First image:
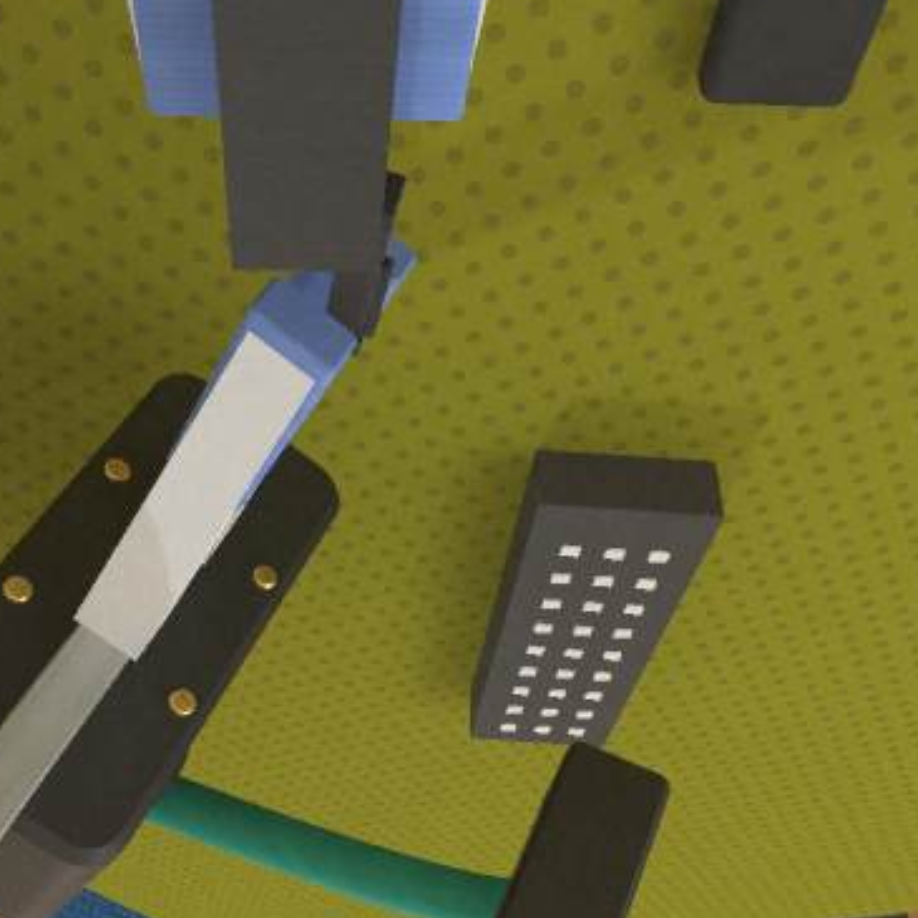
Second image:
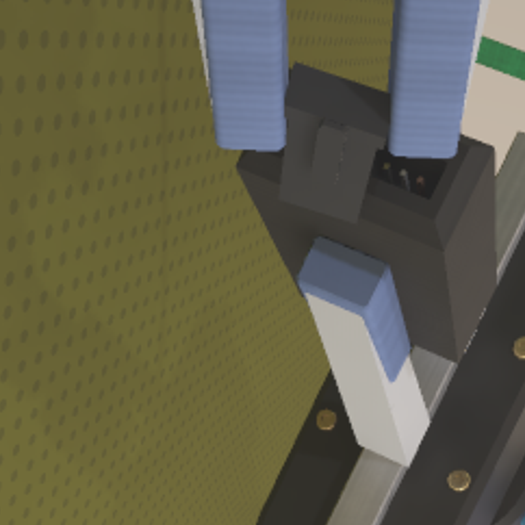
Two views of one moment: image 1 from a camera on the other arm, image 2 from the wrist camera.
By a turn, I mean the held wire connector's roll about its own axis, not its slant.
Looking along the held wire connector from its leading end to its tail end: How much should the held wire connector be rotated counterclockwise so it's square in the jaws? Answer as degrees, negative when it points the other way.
-12
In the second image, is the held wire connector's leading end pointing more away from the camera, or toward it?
away
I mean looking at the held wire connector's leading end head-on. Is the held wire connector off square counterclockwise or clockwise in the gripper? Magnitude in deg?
counterclockwise, 12 degrees
